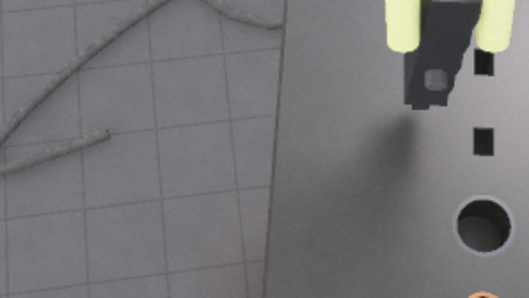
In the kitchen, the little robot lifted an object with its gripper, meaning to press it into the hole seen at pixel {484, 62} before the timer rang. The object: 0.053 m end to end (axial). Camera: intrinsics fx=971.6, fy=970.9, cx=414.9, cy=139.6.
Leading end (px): (419, 98)
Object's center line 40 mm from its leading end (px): (446, 10)
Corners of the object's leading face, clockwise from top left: (411, 86), (428, 87), (428, 110), (411, 110)
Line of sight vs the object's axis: 22 degrees
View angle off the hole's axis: 25 degrees
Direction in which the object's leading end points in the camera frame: [-0.10, 0.32, 0.94]
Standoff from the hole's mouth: 7.0 mm
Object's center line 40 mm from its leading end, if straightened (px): (438, 9)
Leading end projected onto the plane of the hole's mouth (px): (417, 110)
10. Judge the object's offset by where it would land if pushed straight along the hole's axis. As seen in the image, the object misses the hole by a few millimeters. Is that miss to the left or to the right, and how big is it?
To the left, 10.7 mm
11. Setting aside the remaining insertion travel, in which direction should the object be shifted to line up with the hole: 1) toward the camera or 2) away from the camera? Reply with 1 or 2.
2
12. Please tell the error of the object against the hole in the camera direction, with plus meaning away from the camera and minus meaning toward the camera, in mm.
-14.7 mm
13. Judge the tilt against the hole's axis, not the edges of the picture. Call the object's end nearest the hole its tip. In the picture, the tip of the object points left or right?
left
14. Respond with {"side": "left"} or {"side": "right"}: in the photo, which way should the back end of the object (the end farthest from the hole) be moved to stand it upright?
{"side": "left"}
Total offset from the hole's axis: 18.2 mm
